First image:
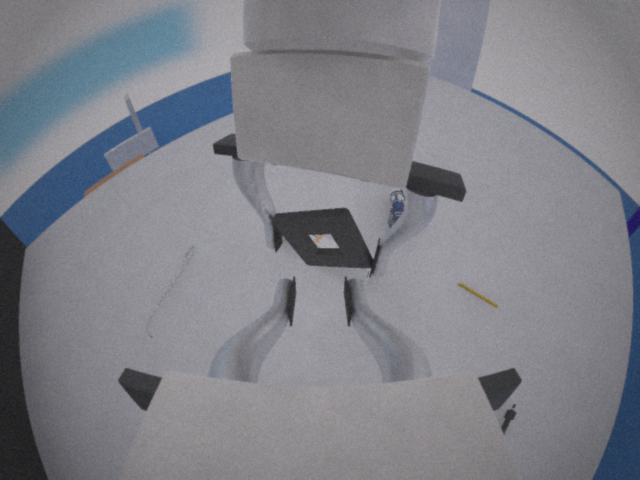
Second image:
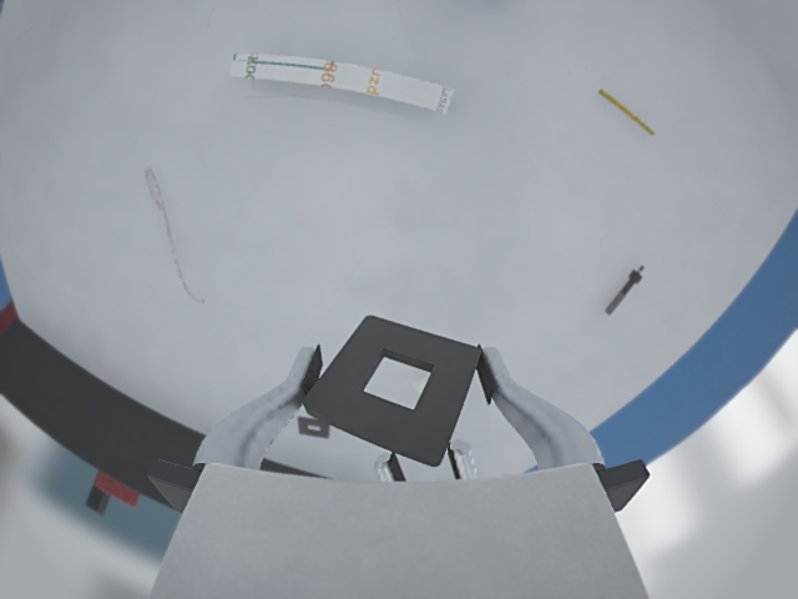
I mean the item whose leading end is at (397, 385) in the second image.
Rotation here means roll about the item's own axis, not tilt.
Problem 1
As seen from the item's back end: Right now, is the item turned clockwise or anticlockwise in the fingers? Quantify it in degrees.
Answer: 24° clockwise
